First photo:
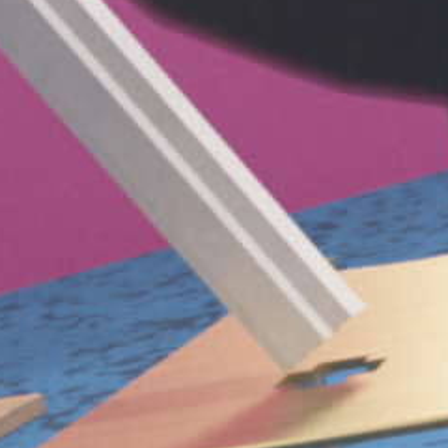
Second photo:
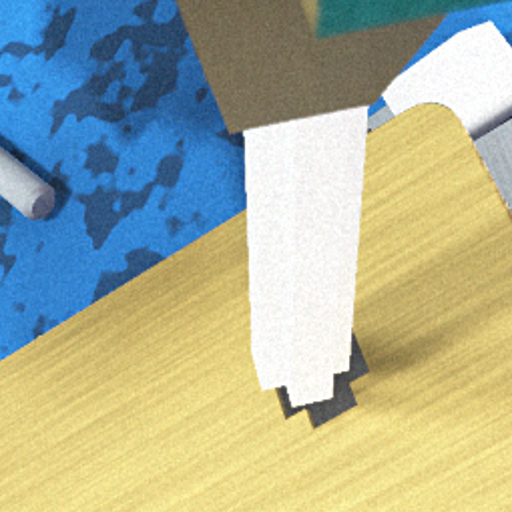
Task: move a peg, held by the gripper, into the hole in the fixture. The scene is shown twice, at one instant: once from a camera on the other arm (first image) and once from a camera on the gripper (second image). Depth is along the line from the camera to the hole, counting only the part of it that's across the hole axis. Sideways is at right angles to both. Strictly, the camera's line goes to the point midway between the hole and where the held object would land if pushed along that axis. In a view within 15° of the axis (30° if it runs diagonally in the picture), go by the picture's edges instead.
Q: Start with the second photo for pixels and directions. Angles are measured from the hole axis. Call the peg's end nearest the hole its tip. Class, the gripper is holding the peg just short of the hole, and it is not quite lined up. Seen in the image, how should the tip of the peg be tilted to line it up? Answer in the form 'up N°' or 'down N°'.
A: up 24°
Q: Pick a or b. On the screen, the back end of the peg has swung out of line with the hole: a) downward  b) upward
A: b
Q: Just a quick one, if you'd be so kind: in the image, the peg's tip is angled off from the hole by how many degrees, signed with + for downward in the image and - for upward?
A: +24°
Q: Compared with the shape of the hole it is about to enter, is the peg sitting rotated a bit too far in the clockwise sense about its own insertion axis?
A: Yes
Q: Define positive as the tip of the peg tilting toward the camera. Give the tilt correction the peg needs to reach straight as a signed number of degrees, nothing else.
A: 18
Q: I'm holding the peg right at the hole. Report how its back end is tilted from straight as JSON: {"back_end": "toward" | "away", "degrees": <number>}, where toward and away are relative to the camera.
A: {"back_end": "toward", "degrees": 18}
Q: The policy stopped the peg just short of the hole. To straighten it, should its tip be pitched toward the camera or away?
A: Its tip should be pitched toward the camera.
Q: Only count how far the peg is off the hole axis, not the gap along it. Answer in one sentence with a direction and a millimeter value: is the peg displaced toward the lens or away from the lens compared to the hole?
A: It is displaced 1 mm away from the lens.
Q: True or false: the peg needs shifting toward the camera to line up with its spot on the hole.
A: True
